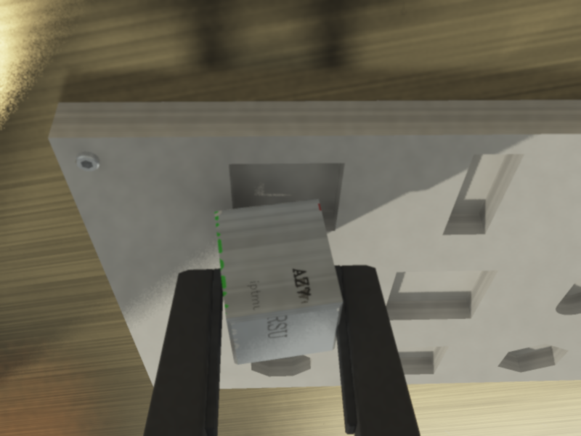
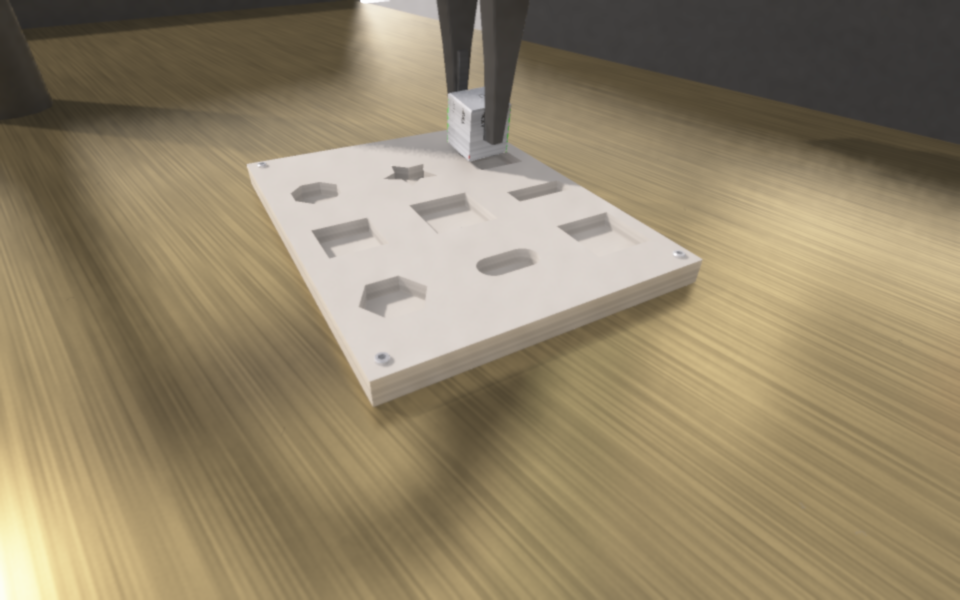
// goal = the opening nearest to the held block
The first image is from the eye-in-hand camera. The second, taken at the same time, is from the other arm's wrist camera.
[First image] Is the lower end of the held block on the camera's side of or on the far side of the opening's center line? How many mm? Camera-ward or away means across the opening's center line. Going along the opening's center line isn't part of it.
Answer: Far side, 4.9 mm
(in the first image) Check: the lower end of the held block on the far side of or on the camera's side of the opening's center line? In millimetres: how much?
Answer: Far side, 4.9 mm
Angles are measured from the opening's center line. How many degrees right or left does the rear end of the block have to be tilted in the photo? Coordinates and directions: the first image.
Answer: 7° left.
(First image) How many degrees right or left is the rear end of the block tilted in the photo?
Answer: 7° right.
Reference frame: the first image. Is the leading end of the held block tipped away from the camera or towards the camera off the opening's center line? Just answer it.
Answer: Towards
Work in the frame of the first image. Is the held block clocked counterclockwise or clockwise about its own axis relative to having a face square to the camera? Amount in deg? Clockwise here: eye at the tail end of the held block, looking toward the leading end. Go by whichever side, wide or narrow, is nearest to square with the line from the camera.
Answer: Clockwise, 4 deg
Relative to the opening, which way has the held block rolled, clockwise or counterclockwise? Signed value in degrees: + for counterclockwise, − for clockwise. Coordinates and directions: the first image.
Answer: 1
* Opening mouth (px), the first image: (285, 200)
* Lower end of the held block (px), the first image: (267, 231)
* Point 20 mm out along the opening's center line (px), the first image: (289, 286)
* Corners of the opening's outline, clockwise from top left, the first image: (228, 164), (344, 162), (335, 231), (234, 232)
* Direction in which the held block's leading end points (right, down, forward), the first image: [-0.16, -0.81, 0.57]
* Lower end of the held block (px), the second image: (476, 147)
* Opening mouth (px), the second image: (490, 157)
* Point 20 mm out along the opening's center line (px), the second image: (491, 113)
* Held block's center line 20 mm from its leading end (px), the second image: (479, 105)
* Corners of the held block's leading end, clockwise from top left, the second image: (449, 143), (483, 135), (504, 152), (469, 161)
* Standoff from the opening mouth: 4.1 mm
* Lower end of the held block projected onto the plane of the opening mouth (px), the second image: (476, 156)
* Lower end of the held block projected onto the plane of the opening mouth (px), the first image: (267, 215)
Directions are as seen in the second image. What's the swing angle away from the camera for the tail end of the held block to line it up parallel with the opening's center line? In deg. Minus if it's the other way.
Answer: 7
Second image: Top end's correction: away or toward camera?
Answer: away
